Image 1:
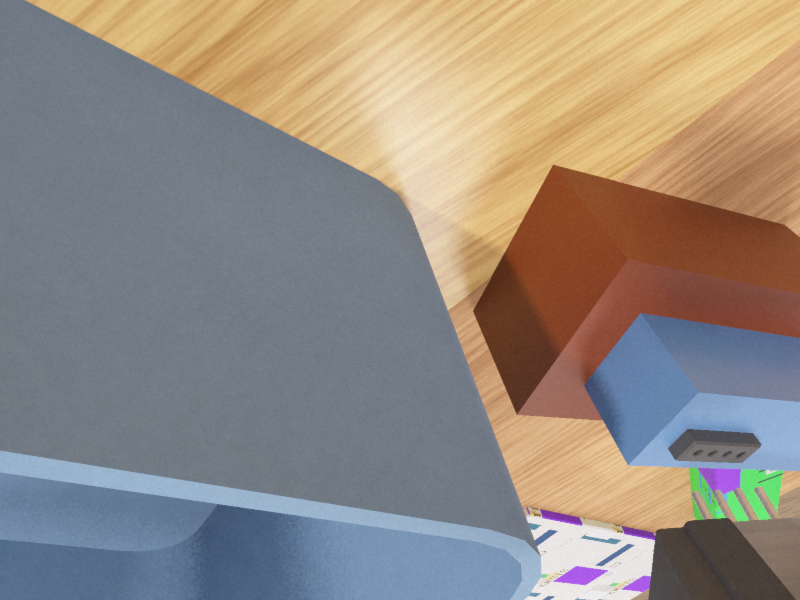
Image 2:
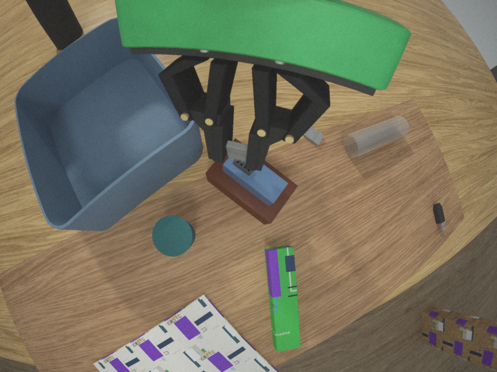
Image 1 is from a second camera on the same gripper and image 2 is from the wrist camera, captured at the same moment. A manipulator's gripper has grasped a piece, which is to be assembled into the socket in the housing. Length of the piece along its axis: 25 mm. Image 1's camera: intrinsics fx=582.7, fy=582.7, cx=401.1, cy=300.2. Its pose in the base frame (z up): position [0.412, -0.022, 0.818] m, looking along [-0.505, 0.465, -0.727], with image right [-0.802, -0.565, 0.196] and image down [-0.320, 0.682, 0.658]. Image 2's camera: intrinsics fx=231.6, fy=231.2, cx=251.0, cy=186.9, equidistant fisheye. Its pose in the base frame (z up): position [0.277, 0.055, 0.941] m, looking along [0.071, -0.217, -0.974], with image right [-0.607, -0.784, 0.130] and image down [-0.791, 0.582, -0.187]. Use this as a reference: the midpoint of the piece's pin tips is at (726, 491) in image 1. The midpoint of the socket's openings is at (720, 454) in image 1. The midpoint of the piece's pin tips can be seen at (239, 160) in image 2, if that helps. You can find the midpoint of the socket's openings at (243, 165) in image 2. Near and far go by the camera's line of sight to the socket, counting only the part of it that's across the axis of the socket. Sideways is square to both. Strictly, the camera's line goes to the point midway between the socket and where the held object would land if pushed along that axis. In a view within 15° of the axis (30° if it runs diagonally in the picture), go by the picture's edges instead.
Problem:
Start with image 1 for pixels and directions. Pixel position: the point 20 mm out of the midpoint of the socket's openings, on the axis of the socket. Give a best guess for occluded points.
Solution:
(798, 566)

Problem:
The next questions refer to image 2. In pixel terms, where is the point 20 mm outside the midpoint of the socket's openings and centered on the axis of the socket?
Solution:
(246, 157)

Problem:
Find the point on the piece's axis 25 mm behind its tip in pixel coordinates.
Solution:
(238, 145)

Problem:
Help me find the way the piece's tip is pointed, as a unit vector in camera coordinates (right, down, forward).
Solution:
[-0.01, 0.28, 0.96]

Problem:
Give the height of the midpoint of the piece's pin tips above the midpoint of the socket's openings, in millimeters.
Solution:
7 mm

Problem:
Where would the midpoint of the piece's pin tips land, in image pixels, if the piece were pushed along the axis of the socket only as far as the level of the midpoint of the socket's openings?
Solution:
(239, 163)

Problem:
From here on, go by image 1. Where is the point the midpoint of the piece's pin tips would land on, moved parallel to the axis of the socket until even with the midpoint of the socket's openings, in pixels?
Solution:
(702, 455)

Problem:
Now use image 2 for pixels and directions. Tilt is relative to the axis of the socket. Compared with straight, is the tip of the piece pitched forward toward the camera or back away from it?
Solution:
The tip is pitched forward toward the camera.

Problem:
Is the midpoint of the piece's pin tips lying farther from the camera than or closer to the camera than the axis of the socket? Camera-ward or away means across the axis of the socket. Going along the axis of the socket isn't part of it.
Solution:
Farther

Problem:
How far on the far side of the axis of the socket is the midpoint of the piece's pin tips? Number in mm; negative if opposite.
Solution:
1

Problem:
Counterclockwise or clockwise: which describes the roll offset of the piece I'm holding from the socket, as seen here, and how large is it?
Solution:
Counterclockwise, 22.0°.

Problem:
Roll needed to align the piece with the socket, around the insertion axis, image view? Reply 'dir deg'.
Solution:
cw 22.0

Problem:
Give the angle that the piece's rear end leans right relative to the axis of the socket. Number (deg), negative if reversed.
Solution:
-8.3
